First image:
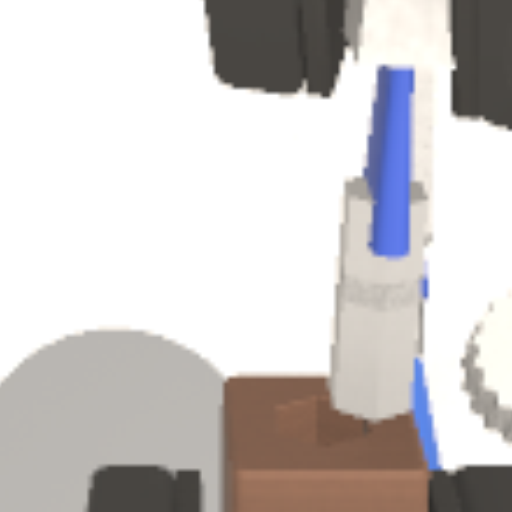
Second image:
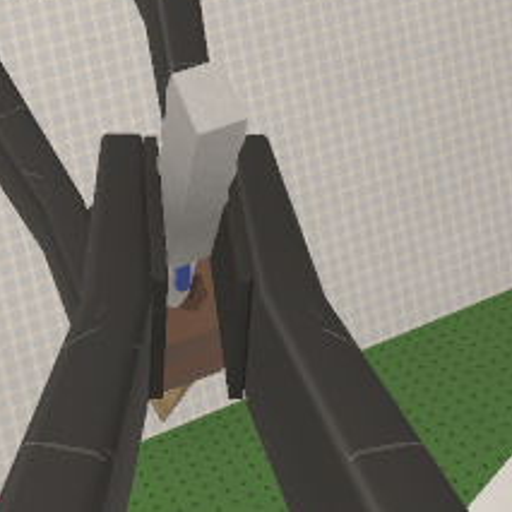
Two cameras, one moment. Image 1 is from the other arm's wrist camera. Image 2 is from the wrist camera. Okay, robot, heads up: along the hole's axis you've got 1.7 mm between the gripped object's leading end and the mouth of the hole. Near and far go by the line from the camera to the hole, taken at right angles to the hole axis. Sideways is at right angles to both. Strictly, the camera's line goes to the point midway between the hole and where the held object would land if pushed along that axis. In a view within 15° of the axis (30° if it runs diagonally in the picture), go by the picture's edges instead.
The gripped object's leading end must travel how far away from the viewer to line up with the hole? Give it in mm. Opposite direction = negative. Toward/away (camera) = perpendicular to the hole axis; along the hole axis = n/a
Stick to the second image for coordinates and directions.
2
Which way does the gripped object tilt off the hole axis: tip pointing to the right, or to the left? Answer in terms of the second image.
right
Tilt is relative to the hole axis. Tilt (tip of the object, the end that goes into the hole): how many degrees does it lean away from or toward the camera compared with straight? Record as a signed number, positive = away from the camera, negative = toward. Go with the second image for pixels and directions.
2°
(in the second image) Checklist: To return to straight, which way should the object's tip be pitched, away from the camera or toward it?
The tip should be pitched 2° toward the camera.
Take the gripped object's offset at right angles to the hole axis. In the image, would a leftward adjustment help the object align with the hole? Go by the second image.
No
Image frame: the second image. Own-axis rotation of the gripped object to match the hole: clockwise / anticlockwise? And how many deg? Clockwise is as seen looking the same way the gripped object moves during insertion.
clockwise, 1°
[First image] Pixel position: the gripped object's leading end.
(368, 400)
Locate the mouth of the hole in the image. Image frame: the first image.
(321, 420)
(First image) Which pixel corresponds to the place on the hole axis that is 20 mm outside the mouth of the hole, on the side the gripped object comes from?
(328, 141)
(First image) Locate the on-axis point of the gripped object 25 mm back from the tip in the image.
(398, 46)
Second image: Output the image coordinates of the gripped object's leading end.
(170, 290)
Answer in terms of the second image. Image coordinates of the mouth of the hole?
(188, 290)
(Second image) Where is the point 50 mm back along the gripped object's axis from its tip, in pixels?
(196, 160)
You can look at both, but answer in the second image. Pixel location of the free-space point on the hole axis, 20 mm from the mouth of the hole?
(204, 246)
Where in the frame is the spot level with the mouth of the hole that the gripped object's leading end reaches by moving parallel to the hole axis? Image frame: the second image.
(169, 294)
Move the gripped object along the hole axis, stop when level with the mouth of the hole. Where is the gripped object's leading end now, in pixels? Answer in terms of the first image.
(368, 423)
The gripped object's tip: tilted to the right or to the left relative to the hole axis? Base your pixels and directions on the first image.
left
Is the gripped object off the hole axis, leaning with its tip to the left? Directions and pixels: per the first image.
yes
